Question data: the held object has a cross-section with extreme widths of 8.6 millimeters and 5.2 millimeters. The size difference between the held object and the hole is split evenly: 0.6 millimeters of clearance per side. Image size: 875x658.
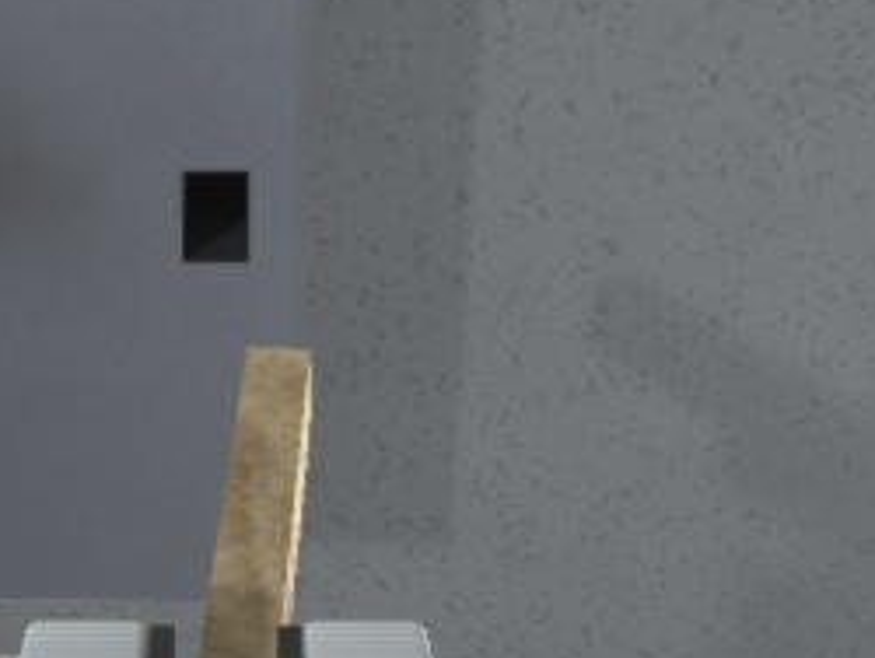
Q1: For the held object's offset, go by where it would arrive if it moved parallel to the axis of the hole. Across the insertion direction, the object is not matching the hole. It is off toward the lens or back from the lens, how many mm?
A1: Back from the lens, 3.7 mm.
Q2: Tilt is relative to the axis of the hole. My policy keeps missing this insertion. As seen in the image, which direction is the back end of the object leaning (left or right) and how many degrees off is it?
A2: Left, 5 degrees
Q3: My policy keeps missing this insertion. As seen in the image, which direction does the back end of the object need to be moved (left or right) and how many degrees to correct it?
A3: Right, 5 degrees
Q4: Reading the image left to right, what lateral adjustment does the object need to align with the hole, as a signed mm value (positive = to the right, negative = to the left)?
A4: -5.4 mm
